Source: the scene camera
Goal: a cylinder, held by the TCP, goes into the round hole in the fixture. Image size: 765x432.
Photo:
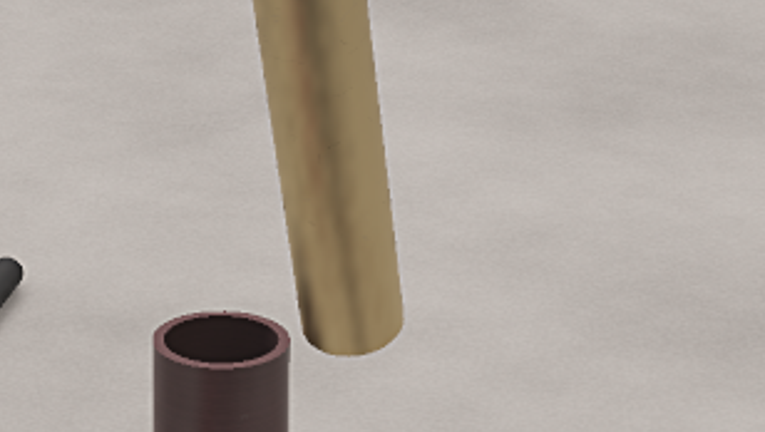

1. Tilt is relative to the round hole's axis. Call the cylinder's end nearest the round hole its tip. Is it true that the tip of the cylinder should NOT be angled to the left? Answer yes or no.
no
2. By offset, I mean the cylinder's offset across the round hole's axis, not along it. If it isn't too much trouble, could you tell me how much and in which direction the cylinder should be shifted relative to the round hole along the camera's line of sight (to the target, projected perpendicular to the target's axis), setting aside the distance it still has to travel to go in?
4 mm away from the camera
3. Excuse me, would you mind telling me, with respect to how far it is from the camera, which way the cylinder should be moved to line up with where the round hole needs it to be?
Farther from the camera
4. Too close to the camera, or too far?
Too close.
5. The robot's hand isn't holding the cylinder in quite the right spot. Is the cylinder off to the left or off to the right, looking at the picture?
It's off to the right.
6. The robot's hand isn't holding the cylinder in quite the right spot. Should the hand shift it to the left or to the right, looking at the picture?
It should shift it to the left.
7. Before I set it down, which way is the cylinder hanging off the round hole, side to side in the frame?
Right
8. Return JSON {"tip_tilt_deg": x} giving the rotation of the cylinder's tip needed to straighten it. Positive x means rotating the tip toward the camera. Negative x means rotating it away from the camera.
{"tip_tilt_deg": 19}
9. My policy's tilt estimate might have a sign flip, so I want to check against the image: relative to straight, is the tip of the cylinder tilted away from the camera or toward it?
The tip is tilted away from the camera.
